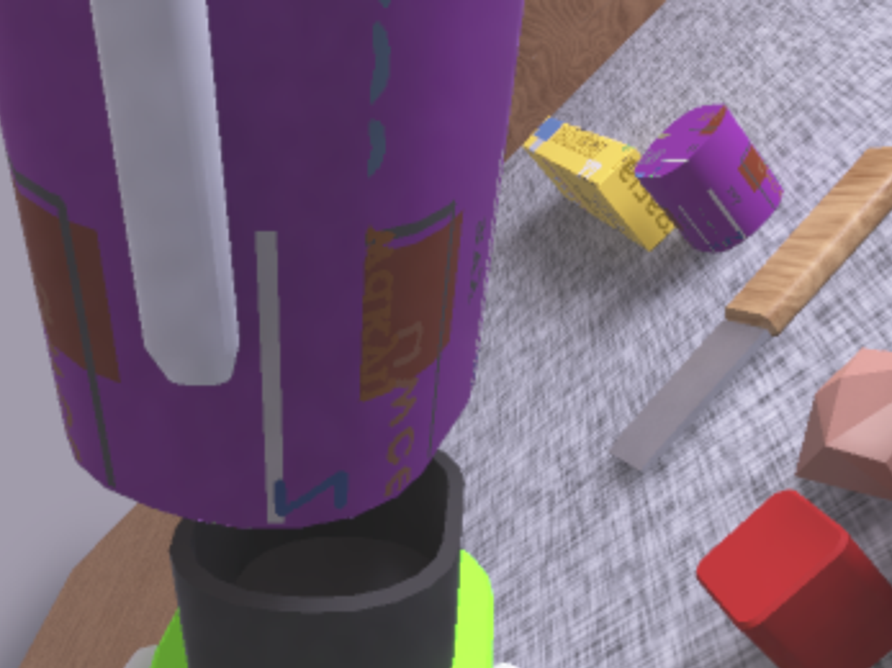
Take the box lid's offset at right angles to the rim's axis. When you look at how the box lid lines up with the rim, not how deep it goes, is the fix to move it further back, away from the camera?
No
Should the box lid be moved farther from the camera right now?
No
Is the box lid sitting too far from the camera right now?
Yes
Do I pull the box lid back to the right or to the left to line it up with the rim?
right
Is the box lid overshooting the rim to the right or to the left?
left
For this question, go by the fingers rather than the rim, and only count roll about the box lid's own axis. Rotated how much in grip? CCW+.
-15°
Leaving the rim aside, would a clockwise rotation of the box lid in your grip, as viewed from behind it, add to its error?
Yes
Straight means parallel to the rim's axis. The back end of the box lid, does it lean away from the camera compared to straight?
No
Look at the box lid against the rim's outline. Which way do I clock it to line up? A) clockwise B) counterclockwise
B
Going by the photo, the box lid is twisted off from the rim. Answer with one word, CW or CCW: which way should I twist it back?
CCW
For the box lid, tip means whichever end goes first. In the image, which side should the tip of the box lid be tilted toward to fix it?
Right
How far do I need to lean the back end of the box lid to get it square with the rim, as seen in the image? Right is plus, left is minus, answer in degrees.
-3°
